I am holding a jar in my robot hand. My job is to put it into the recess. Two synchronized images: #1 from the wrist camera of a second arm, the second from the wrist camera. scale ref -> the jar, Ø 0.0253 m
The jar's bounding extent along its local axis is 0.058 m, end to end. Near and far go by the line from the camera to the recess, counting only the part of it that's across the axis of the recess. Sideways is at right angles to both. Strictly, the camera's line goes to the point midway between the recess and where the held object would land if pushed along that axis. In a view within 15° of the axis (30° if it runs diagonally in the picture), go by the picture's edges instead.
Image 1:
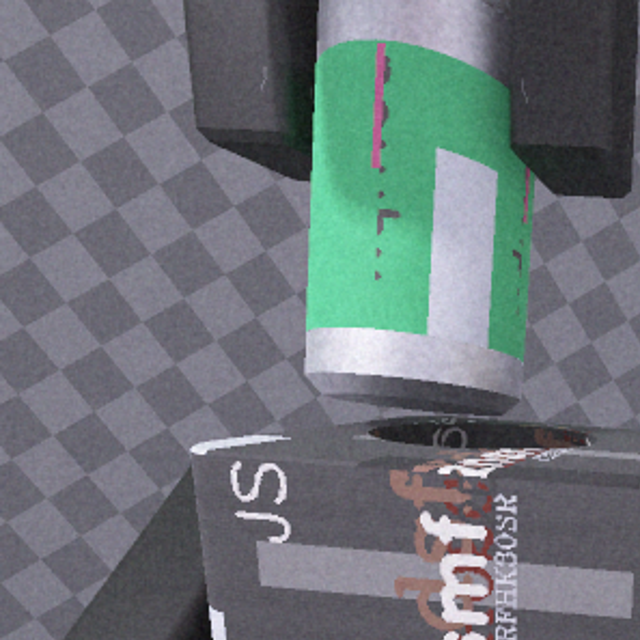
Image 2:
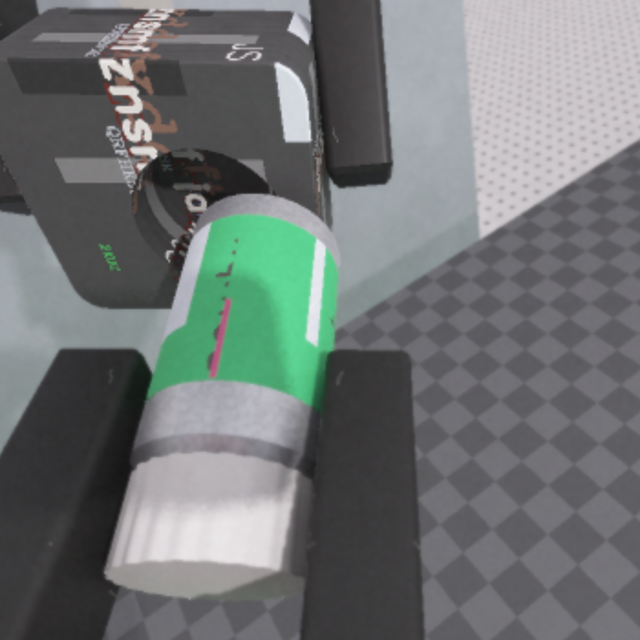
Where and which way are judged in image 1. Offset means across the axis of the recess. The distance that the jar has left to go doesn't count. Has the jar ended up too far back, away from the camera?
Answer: Yes
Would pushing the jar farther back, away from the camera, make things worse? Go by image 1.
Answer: Yes
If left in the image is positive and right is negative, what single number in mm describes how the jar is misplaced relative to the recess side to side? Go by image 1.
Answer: +8.4 mm
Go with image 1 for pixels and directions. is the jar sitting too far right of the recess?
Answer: no
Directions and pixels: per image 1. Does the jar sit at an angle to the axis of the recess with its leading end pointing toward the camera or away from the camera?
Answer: Toward
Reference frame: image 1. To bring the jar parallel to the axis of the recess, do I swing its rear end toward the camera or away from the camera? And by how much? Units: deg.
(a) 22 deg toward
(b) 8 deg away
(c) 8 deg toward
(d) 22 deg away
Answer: c
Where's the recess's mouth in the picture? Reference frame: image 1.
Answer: [489, 434]
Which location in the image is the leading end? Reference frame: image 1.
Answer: [418, 405]
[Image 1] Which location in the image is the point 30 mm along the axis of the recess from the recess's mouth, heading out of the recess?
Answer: [487, 172]
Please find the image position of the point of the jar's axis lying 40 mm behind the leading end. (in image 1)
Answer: [435, 83]
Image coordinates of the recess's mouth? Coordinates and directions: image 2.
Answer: [212, 224]
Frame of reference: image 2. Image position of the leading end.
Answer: [269, 245]
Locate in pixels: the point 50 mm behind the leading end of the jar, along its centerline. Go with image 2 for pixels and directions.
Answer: [223, 519]
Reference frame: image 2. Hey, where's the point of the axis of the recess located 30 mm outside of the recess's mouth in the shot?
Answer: [167, 341]
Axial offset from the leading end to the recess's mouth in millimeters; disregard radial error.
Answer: 2.8 mm
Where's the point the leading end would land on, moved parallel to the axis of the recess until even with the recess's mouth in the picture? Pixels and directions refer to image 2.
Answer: [271, 236]
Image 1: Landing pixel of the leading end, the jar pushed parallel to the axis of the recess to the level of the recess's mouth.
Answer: [419, 427]
